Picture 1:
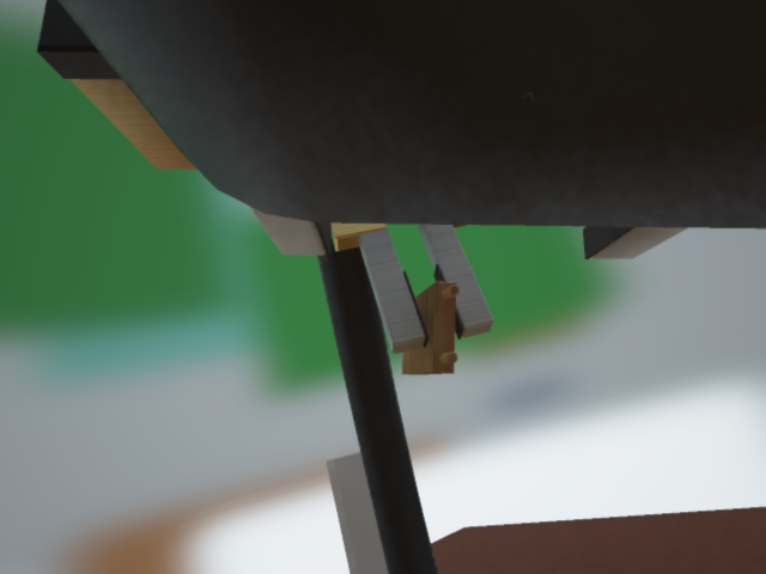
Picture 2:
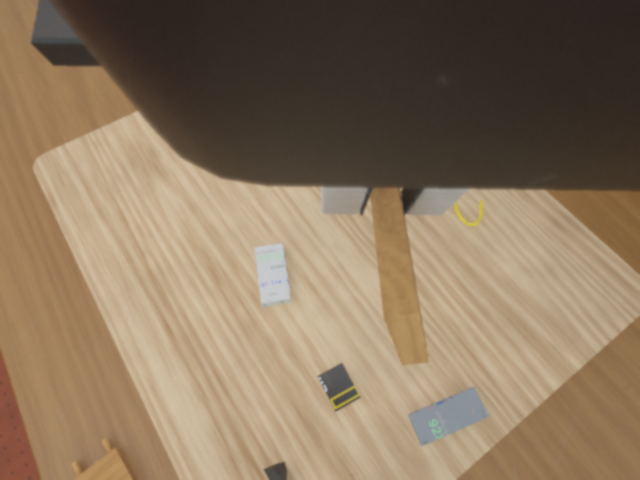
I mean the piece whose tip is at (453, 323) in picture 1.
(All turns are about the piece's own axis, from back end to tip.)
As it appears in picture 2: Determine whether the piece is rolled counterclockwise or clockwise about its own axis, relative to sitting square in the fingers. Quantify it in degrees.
16.7 degrees counterclockwise

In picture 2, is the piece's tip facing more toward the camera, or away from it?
Away
